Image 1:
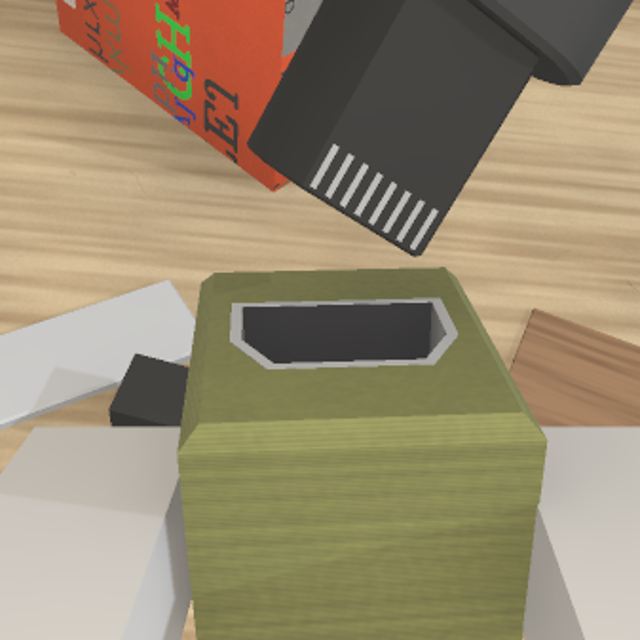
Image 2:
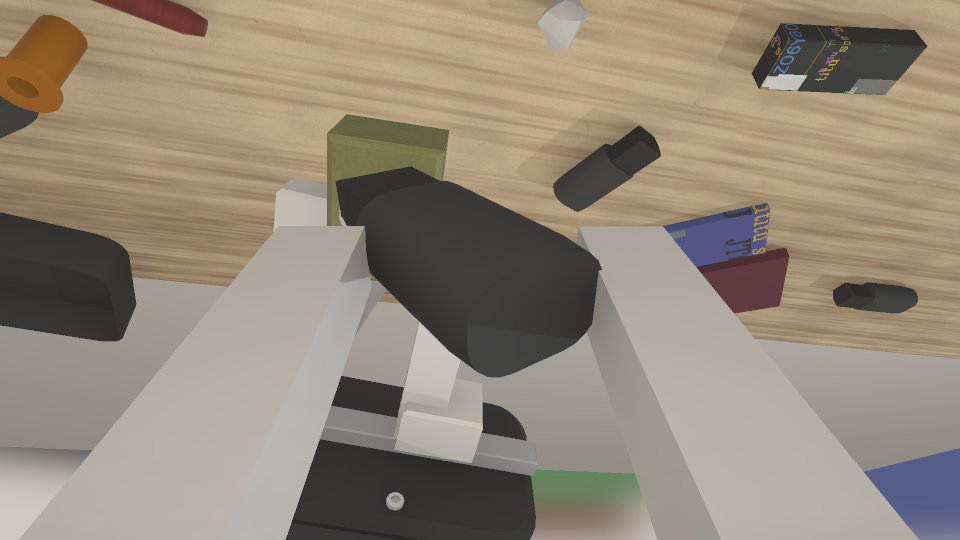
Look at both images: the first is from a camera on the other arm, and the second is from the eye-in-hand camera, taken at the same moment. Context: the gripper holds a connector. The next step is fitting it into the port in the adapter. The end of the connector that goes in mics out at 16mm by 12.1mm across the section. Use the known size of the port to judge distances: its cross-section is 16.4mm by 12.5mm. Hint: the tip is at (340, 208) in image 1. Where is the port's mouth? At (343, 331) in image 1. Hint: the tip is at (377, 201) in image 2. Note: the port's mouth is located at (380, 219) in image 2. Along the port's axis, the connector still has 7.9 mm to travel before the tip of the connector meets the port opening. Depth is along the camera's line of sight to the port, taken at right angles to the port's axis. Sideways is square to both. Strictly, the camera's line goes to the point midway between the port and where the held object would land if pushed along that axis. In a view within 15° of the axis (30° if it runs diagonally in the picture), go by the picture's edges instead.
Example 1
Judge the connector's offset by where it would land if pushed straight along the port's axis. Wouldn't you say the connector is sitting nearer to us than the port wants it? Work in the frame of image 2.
Yes
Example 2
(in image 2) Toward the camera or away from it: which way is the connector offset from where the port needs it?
Toward
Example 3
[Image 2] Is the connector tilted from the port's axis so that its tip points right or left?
Left
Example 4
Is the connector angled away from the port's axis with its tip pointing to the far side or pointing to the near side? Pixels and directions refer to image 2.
Far side
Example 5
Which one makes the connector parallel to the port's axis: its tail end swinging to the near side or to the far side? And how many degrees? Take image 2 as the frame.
Far side, 19°
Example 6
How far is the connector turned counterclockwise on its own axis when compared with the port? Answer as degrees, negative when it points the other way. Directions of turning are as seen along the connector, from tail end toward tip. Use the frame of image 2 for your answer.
+10
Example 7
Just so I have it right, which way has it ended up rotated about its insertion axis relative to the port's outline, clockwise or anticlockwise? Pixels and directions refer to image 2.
Anticlockwise
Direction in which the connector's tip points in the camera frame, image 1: [-0.52, 0.80, 0.29]
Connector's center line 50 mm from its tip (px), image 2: (527, 305)
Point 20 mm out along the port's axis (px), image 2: (362, 261)
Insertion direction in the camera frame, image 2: [0.00, -0.49, 0.87]
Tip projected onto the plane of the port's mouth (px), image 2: (384, 188)
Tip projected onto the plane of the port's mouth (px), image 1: (340, 299)
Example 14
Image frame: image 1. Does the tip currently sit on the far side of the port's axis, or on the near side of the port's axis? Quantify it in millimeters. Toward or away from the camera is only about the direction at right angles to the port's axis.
Far side, 7.5 mm
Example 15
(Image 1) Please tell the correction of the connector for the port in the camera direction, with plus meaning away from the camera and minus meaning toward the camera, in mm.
-7.5 mm
